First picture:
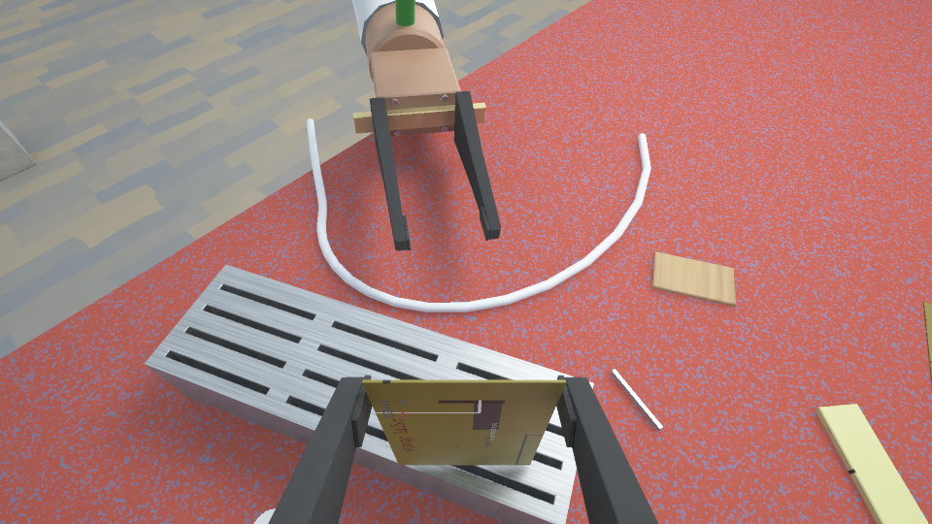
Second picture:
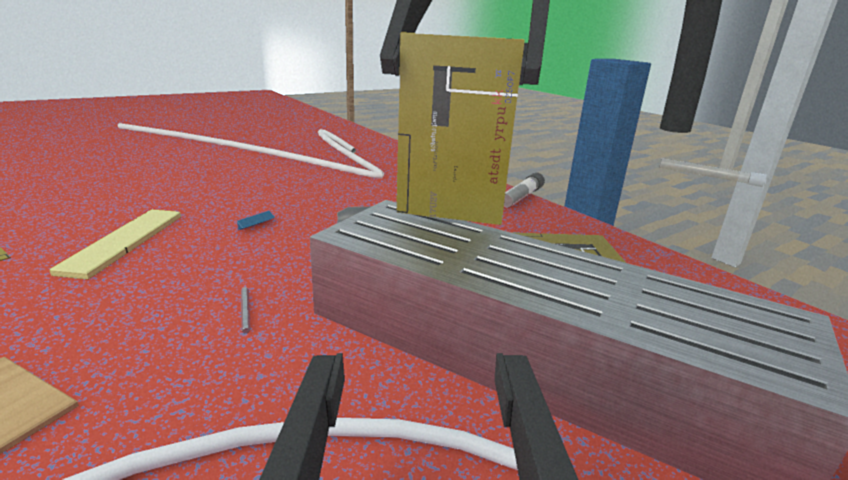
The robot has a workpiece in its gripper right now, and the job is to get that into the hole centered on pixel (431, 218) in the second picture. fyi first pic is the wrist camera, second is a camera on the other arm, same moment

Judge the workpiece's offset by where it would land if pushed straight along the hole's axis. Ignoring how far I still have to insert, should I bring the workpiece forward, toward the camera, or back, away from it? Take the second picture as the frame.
I should bring it back.
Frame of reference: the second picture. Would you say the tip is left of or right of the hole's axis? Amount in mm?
Right, 9 mm
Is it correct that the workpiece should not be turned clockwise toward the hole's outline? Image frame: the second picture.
No
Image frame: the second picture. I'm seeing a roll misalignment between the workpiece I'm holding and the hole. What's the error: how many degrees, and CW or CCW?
20° CCW
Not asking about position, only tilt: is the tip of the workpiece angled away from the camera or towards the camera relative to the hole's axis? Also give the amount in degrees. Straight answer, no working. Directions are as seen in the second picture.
0°
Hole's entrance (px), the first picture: [487, 474]
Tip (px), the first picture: [464, 464]
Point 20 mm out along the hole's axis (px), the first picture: [488, 462]
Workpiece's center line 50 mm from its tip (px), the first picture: [464, 425]
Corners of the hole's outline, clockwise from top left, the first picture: [425, 446], [555, 495], [553, 504], [422, 454]
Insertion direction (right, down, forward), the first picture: [0.00, 0.60, 0.80]
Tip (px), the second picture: [448, 218]
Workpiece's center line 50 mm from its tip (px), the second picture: [455, 119]
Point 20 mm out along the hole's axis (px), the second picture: [433, 181]
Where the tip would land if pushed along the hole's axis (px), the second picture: [447, 223]
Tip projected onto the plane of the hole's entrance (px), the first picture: [464, 465]
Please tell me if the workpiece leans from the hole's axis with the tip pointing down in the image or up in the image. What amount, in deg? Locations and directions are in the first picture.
0°
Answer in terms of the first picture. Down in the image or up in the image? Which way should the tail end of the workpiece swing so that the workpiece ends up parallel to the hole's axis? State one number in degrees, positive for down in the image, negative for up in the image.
0
